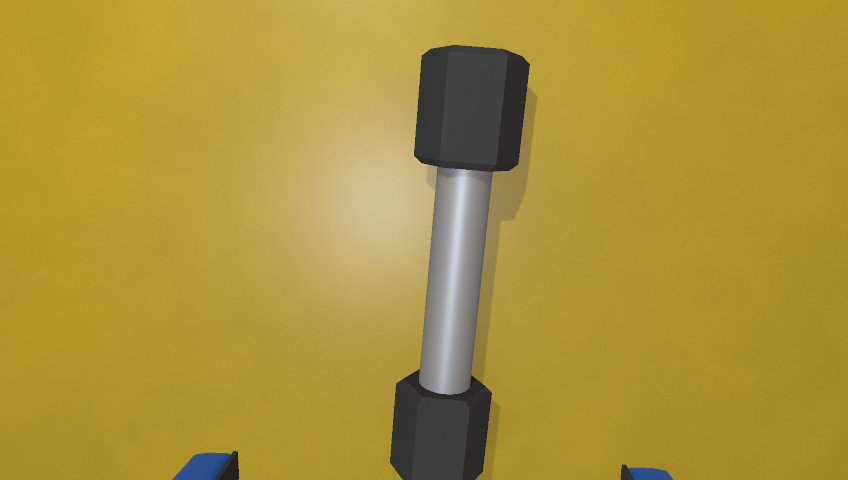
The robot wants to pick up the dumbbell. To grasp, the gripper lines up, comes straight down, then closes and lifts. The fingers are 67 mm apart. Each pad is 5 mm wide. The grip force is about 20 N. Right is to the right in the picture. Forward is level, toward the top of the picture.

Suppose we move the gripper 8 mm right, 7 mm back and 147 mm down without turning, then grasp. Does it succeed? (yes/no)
no
